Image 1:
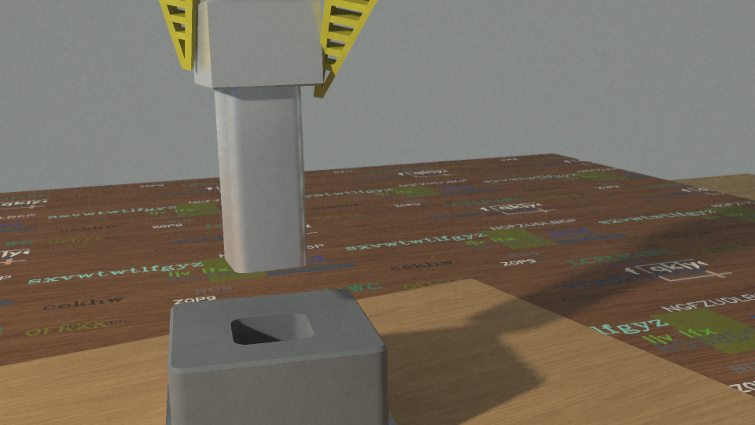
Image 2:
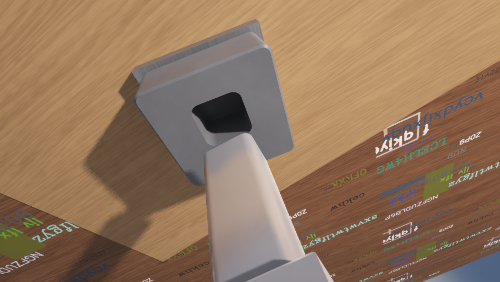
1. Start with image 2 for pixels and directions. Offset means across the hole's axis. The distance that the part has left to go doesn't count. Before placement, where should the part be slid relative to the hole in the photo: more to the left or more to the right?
It should be slid more to the left.
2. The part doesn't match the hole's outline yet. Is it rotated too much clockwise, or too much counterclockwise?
It's rotated too much counterclockwise.
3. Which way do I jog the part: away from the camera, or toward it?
toward
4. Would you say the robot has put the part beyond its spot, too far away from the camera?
Yes
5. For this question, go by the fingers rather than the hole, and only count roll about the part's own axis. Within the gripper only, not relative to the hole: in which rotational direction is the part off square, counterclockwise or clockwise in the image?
Counterclockwise
